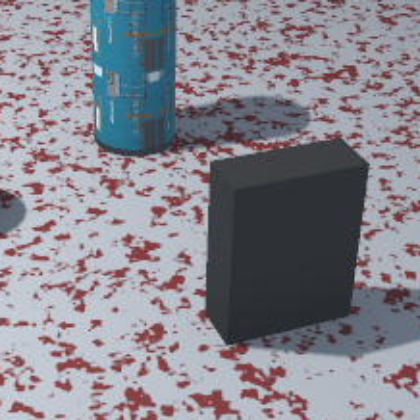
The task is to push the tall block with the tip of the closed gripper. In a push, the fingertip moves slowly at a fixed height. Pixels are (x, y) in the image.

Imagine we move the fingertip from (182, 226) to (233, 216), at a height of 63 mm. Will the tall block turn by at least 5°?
No
